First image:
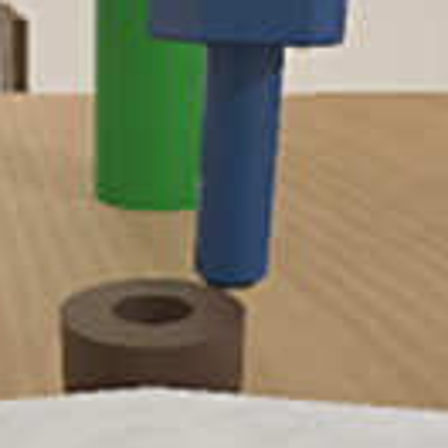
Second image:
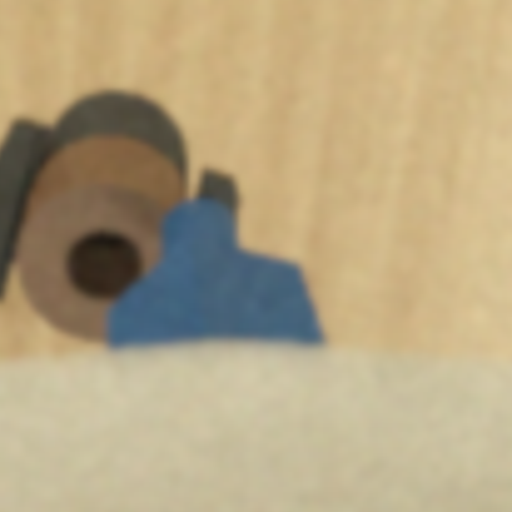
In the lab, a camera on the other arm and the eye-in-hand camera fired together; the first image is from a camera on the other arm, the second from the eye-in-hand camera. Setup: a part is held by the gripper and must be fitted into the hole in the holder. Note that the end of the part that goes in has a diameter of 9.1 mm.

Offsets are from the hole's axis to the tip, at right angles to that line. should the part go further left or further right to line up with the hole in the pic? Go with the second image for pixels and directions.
further left
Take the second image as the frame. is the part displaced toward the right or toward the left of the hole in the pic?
toward the right
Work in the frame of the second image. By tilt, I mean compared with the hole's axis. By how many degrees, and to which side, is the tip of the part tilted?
2° to the left
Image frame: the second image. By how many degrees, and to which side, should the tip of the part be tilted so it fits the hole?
2° to the right
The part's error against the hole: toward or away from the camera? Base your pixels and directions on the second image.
Toward
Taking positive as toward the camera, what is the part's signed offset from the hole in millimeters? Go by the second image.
+5.5 mm
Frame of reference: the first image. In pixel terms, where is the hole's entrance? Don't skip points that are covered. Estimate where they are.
(152, 309)
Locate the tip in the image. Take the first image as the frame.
(229, 283)
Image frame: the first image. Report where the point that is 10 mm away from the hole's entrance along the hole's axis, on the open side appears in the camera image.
(152, 225)
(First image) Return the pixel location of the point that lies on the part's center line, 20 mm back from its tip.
(240, 118)
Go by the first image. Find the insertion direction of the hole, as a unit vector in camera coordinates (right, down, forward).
[0.00, 0.94, 0.35]
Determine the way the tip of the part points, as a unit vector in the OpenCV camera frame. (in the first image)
[-0.04, 0.95, 0.31]
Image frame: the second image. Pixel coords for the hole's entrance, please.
(104, 266)
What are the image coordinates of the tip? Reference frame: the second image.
(197, 228)
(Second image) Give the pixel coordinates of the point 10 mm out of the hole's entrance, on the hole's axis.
(100, 302)
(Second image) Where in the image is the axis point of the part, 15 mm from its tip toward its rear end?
(206, 279)
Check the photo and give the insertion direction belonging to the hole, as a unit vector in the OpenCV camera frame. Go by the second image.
[-0.04, -0.40, 0.92]
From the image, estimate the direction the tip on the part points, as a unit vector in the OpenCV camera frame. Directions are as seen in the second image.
[-0.09, -0.37, 0.92]
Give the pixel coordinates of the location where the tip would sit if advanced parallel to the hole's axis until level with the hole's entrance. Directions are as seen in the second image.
(197, 228)
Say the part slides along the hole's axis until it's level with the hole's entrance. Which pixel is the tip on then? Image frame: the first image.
(229, 285)
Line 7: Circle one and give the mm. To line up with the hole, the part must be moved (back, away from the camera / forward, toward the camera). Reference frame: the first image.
Forward, toward the camera, 8.4 mm
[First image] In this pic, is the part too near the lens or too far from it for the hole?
Too far
